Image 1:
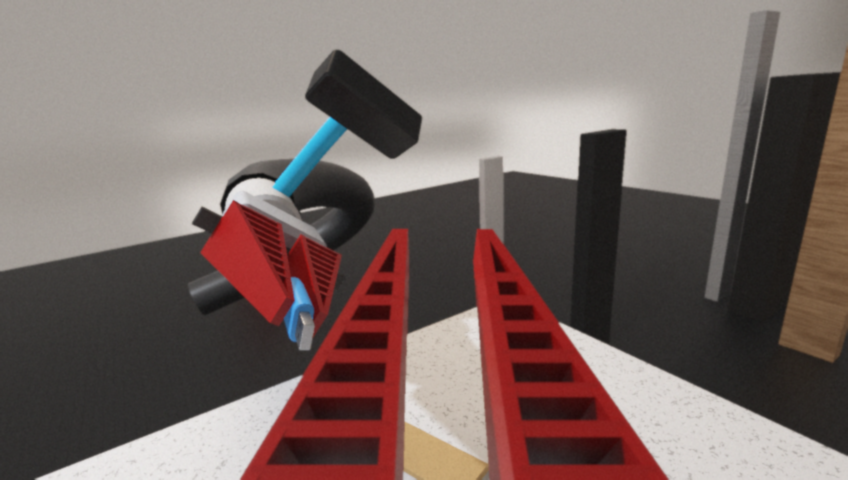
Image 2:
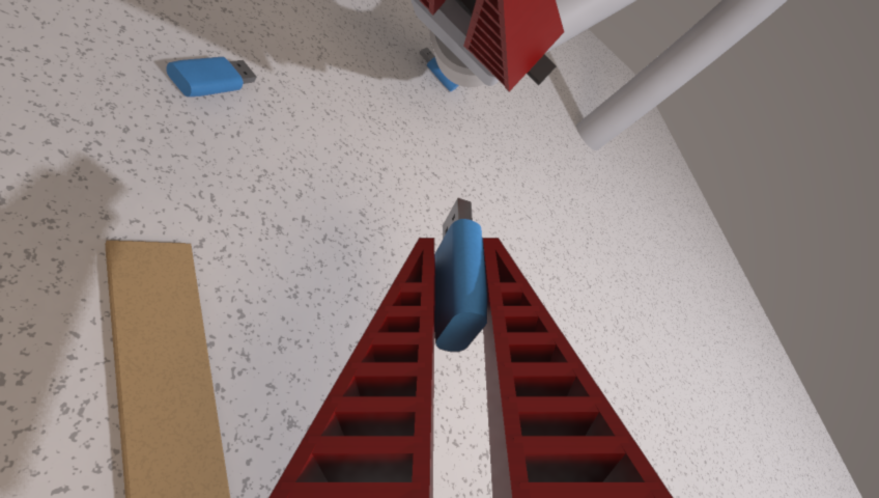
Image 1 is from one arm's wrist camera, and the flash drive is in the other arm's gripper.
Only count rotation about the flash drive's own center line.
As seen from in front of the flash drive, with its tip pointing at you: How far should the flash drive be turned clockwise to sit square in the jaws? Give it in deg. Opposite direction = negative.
22

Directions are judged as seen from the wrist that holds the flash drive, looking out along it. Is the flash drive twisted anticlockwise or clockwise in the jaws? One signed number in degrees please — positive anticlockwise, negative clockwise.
-22

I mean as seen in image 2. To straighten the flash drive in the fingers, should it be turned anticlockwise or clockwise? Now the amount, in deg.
22° anticlockwise

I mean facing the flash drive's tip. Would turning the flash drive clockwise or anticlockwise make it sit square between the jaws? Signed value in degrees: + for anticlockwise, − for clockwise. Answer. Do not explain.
-22
